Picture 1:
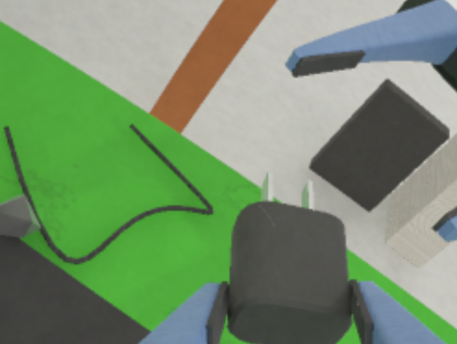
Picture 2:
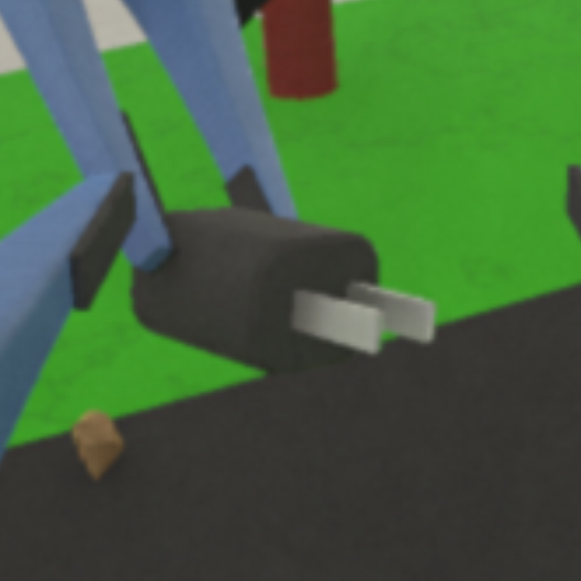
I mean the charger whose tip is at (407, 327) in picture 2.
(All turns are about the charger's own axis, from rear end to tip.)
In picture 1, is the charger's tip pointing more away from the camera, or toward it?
away

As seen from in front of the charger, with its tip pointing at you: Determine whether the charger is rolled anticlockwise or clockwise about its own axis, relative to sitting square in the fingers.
anticlockwise

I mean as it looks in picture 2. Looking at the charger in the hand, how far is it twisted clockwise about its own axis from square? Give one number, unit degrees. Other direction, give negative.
-19

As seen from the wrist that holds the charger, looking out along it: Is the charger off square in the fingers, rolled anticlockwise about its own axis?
no

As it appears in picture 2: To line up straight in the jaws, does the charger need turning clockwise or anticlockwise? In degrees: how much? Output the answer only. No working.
clockwise, 19°

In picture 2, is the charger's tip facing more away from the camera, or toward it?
toward
